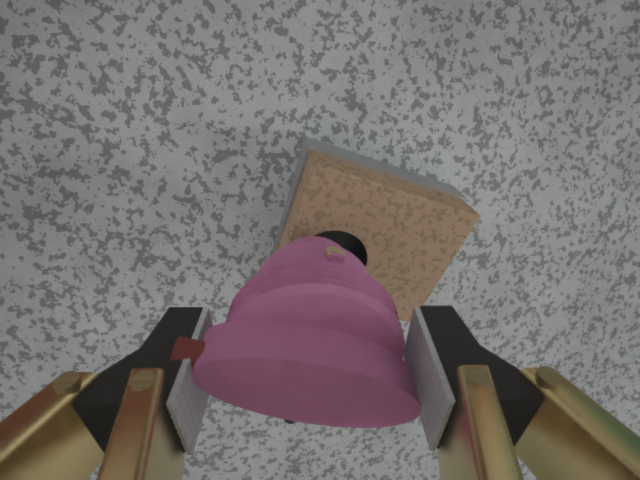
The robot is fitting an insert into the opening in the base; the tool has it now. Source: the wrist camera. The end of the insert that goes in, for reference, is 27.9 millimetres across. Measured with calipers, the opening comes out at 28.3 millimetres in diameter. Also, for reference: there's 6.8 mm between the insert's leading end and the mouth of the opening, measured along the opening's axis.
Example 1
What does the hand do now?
Tilt the insert's tail end 3.7° right, pivoting on its leading end. Move the insert 7.7 mm right and 4.1 mm away from the camera. Then slide it straight in.
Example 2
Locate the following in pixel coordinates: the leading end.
[312, 266]
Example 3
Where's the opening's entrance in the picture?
[332, 261]
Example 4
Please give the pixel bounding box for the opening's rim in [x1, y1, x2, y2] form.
[297, 230, 367, 289]
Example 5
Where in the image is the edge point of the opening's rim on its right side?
[367, 256]
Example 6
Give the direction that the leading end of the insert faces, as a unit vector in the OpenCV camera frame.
[-0.02, -0.54, 0.84]
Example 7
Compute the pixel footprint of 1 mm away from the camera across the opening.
2.1
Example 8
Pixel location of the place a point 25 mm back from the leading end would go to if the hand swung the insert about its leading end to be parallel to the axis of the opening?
[317, 312]
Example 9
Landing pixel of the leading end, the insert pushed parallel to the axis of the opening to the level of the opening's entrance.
[311, 256]
